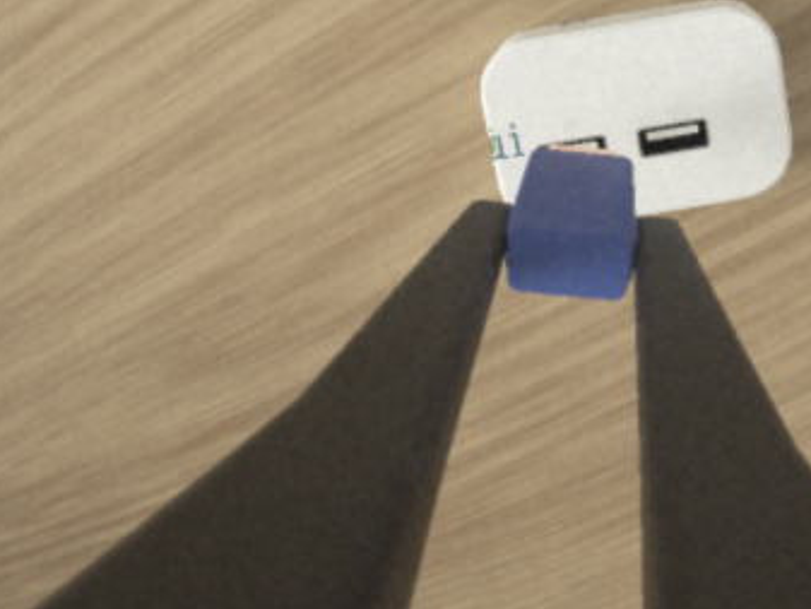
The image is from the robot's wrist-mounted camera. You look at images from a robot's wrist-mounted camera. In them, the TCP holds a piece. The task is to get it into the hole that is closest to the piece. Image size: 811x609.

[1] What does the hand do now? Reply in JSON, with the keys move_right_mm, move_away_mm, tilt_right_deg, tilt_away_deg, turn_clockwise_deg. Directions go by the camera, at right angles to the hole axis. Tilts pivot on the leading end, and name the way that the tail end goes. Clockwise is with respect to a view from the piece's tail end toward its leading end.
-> {"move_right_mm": -1.9, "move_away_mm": 2.4, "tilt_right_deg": 0, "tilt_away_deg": 0, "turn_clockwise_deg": -15}
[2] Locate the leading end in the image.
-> [582, 159]
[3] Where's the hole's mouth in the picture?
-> [572, 154]
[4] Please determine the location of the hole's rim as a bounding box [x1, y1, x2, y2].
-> [536, 135, 608, 173]
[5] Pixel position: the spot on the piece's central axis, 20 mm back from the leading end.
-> [577, 195]
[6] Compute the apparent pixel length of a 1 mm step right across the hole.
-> 5.4
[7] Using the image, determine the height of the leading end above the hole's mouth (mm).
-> 9.8
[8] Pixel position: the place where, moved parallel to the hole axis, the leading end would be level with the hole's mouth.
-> [584, 144]
